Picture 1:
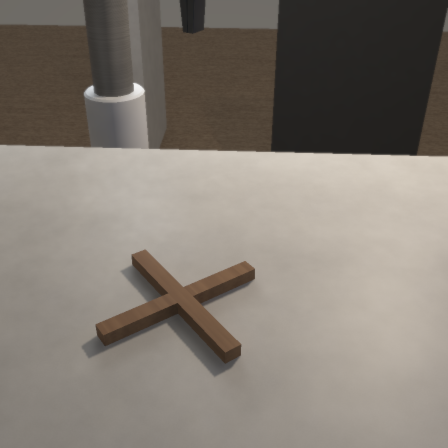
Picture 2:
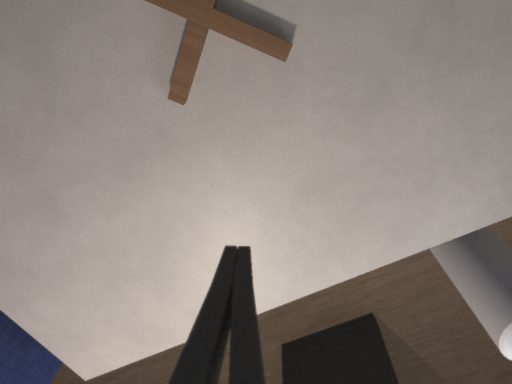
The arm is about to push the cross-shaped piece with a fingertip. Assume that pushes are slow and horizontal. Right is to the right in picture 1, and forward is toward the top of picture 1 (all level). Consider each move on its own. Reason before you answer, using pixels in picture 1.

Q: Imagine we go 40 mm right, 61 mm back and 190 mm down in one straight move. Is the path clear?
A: Path of the gripper's tip: (193, 31) to (242, 276)
Height above the table: 194 mm to 5 mm
After 197 mm, a finger hits the cross-shaped piece at (240, 263).
Answer: No.

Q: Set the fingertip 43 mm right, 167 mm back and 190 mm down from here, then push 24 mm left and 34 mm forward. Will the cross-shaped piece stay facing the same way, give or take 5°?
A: Center of mass: (180, 300)
Path: (251, 370) to (217, 336)
Looking along the push, its line passes 2 mm right of the center of mass.
That leaves almost no lever to turn it.
Answer: Yes

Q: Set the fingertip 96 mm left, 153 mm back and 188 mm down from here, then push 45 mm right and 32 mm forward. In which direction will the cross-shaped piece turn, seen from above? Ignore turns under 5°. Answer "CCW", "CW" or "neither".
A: Center of mass: (180, 300)
Path: (55, 353) to (126, 323)
Looking along the push, its line passes 1 mm left of the center of mass.
That leaves almost no lever to turn it.
Answer: neither

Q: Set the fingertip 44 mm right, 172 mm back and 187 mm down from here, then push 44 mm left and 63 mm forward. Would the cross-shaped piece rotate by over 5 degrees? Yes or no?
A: Center of mass: (180, 300)
Path: (253, 373) to (193, 311)
The line of the push goes through the center of mass.
That leaves almost no lever to turn it.
Answer: No

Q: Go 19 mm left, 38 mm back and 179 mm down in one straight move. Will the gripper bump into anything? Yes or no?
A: Path of the gripper's tip: (193, 31) to (175, 250)
Height above the table: 194 mm to 16 mm
Nothing is in the way.
Answer: No

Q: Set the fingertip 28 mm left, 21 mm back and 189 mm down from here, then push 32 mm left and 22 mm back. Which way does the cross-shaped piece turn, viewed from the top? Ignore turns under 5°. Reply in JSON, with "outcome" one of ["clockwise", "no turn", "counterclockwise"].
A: Center of mass: (180, 300)
Path: (167, 249) to (128, 263)
Looking along the push, its line passes 69 mm right of the center of mass.
Pushing on the right turns it counterclockwise.
Answer: {"outcome": "counterclockwise"}

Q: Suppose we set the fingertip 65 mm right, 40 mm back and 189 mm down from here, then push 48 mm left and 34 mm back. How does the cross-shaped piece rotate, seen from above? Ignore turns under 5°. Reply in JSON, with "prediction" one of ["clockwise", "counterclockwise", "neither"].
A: Center of mass: (180, 300)
Path: (269, 261) to (215, 285)
The line of the push goes through the center of mass.
That leaves almost no lever to turn it.
Answer: {"prediction": "neither"}

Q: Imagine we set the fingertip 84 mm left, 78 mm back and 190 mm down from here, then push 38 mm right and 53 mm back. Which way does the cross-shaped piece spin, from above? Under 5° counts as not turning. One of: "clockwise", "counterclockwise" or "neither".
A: Center of mass: (180, 300)
Path: (94, 289) to (130, 334)
Looking along the push, its line passes 51 mm right of the center of mass.
Pushing on the right turns it counterclockwise.
Answer: counterclockwise
